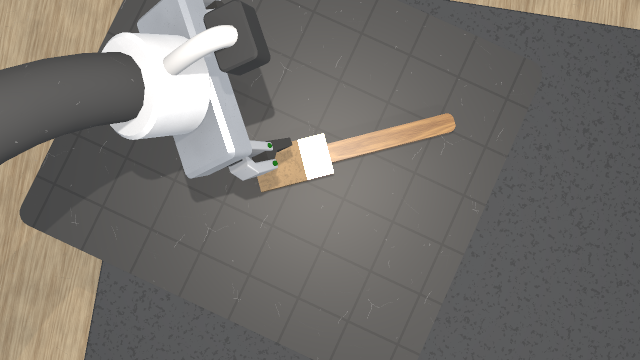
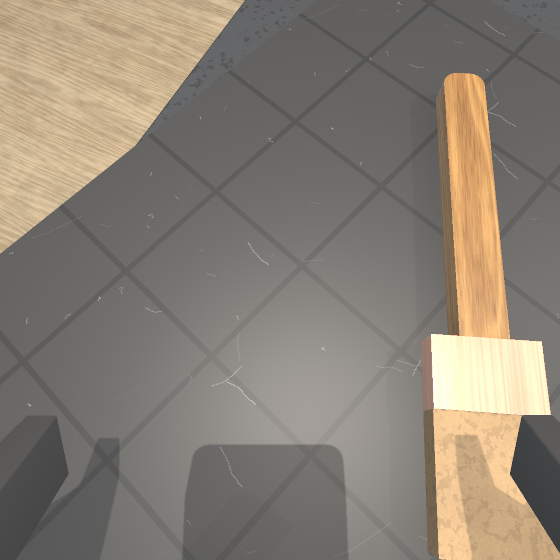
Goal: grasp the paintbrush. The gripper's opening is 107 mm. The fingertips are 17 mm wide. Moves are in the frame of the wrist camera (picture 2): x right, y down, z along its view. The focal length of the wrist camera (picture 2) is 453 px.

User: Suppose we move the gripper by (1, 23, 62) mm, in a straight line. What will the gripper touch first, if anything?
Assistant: The paintbrush

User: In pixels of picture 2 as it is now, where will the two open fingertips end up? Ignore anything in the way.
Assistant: (145, 446) and (431, 446)

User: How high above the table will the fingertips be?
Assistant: -6 mm

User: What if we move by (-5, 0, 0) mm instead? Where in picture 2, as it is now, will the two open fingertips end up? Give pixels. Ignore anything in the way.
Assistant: (41, 446) and (493, 446)
